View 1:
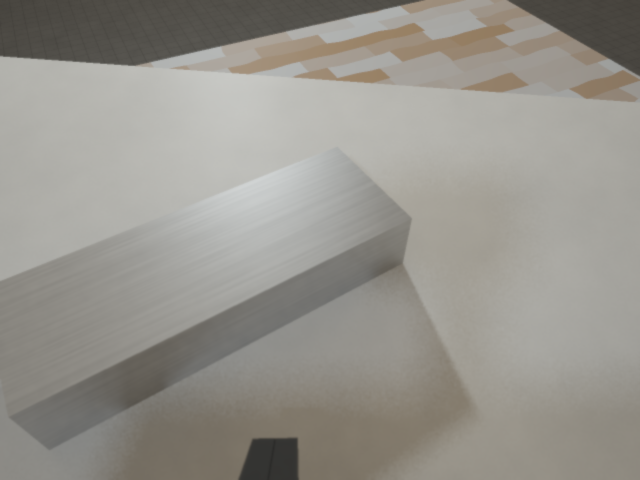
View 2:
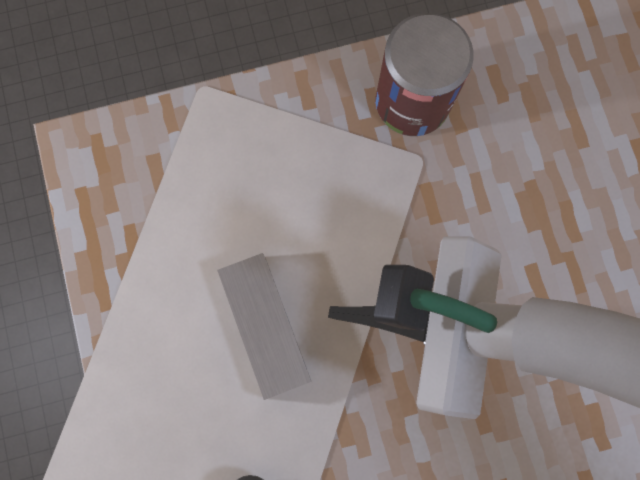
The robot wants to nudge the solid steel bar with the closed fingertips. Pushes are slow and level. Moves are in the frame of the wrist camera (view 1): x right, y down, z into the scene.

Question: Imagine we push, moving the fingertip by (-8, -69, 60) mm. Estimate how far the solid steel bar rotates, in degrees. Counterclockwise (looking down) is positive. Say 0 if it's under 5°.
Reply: 36

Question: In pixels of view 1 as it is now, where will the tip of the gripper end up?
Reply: (269, 197)

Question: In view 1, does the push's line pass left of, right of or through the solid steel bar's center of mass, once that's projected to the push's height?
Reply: Right of it

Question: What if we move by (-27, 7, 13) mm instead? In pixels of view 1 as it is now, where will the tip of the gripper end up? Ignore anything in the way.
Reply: (181, 461)
